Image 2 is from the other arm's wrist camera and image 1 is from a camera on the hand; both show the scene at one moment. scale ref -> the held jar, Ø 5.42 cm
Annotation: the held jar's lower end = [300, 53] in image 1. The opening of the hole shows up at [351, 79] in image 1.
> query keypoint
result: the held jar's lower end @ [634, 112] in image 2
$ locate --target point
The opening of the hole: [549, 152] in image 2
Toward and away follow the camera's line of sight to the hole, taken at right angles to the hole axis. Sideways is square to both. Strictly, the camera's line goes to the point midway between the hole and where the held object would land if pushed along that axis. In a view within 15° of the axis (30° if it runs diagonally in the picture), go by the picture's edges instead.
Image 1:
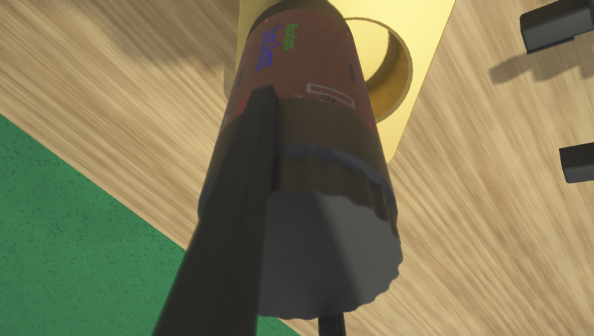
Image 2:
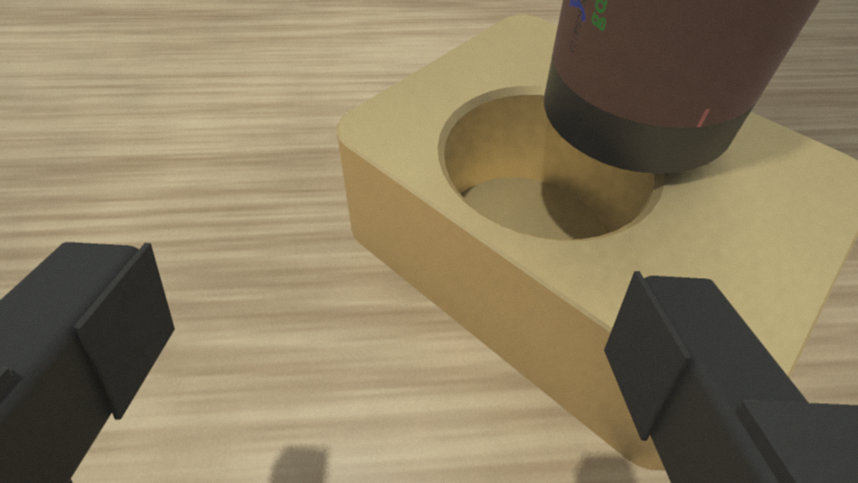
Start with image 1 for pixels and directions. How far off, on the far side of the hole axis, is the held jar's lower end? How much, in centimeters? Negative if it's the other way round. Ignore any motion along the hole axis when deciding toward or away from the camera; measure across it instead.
-1.63
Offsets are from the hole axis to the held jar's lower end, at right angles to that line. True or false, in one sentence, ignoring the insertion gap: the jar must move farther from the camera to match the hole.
True, it must move farther from the camera.
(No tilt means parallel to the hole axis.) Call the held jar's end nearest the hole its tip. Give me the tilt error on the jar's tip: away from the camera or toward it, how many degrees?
Toward the camera, 2°
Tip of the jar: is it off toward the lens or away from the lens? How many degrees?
Toward the lens, 2°
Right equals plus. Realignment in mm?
25.8 mm
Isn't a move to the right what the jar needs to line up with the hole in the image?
Yes
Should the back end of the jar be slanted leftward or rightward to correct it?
It should be slanted leftward.
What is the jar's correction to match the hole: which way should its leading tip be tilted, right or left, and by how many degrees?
Right, 2 degrees
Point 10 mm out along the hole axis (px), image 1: [352, 87]
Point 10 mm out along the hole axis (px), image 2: [557, 124]
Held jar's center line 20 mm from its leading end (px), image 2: [658, 52]
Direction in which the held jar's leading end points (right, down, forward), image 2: [0.02, 0.60, 0.80]
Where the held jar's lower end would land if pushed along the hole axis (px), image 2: [630, 122]
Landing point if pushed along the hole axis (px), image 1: [300, 51]
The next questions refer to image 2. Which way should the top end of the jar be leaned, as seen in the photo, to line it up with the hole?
Right
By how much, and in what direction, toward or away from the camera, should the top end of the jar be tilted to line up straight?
2° away from the camera
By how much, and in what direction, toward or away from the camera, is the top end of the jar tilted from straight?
2° toward the camera
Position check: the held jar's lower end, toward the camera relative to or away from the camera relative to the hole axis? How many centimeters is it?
2.41 cm away
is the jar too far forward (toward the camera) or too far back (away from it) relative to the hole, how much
too far back, 24.1 mm
